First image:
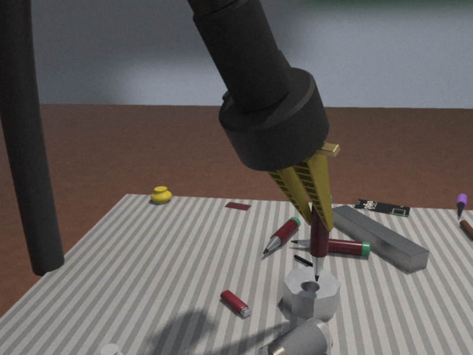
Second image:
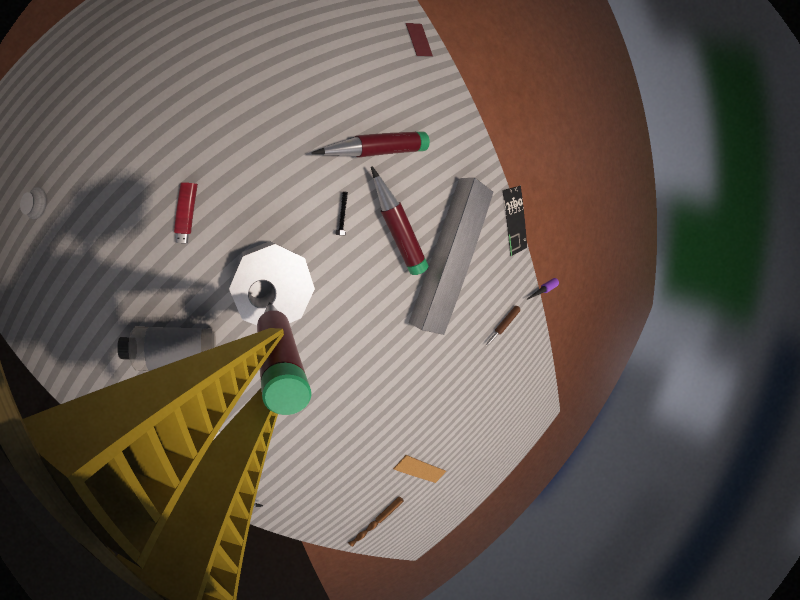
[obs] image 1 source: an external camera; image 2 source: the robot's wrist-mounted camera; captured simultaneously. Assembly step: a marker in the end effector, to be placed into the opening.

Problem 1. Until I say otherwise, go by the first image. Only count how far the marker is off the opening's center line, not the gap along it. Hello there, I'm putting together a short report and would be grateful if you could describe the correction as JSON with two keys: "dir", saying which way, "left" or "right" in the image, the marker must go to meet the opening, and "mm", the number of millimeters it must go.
{"dir": "left", "mm": 7}
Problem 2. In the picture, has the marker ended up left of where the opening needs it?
No
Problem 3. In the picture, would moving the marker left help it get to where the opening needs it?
Yes
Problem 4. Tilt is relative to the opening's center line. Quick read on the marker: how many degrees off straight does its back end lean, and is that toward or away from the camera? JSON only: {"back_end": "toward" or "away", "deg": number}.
{"back_end": "toward", "deg": 6}
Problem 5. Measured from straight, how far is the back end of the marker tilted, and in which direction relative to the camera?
6°, toward the camera
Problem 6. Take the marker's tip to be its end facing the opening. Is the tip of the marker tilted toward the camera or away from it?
away
